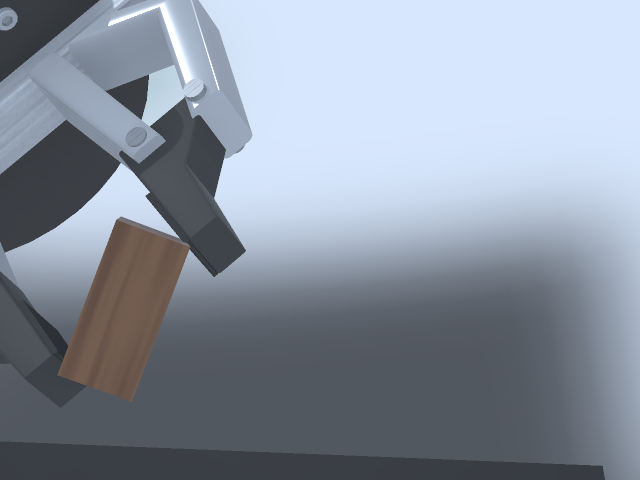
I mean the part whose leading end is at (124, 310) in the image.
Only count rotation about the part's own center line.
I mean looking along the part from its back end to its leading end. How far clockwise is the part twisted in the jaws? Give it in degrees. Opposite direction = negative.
29
